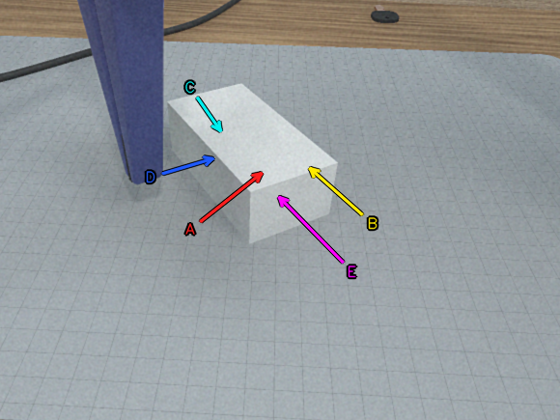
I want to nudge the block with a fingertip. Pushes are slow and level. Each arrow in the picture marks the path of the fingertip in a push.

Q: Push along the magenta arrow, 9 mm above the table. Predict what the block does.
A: It slides along with almost no turn.
